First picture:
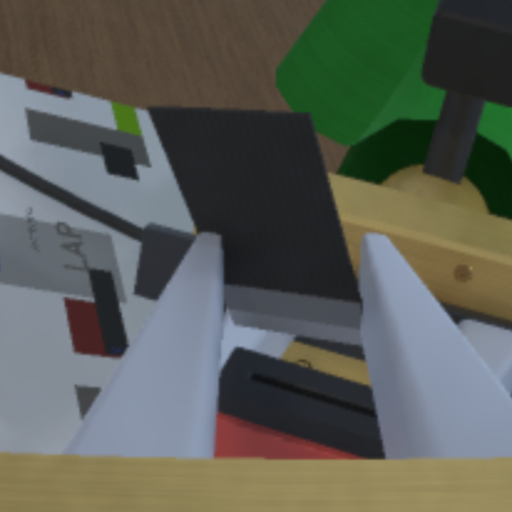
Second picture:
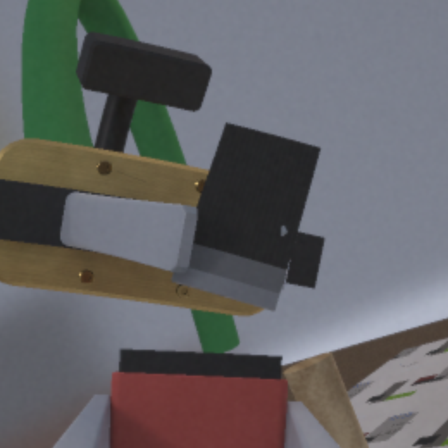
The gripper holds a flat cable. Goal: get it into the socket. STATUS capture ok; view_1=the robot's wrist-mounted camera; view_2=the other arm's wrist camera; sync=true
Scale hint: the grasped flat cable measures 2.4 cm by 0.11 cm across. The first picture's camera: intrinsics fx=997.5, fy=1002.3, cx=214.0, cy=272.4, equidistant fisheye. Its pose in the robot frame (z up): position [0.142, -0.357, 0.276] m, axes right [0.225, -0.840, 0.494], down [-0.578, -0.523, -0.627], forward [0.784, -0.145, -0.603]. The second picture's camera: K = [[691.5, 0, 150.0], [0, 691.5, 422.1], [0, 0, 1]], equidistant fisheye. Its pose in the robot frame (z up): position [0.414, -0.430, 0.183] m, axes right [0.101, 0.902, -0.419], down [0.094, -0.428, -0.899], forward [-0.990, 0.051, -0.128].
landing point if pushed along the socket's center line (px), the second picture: (220, 353)
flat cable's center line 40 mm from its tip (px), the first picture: (234, 137)
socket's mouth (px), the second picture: (200, 352)
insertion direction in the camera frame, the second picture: [-0.04, 1.00, 0.09]
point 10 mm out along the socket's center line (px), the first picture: (327, 350)
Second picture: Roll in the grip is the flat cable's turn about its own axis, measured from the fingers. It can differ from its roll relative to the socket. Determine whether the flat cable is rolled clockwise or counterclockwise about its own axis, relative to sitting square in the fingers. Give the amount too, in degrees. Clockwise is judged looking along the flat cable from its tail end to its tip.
clockwise, 23 degrees
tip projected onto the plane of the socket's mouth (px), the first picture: (293, 391)
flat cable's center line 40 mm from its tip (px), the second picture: (268, 149)
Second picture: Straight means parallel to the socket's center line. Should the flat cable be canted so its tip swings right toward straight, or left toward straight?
Right
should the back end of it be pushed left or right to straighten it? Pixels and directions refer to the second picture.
left
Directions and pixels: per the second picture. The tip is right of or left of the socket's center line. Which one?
right
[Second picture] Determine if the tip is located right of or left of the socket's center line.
right
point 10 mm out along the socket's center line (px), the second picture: (202, 307)
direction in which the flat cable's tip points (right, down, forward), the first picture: [0.28, 0.69, 0.67]
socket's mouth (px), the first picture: (319, 395)
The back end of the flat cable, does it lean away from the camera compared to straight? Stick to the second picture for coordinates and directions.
Yes
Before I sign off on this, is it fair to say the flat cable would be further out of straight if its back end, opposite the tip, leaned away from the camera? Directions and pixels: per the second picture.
Yes
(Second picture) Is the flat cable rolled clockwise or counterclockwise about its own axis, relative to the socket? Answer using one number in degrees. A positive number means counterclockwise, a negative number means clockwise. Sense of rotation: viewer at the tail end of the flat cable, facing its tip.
-4
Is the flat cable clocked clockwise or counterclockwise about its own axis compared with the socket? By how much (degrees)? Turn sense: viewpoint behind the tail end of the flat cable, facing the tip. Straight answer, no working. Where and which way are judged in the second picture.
clockwise, 4 degrees
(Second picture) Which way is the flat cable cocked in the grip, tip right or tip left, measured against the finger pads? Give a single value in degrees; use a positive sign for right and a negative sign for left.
-15
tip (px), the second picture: (222, 295)
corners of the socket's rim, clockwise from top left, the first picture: (252, 371), (391, 413), (388, 420), (249, 377)
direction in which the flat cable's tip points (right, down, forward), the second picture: [-0.31, 0.94, -0.14]
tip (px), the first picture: (301, 333)
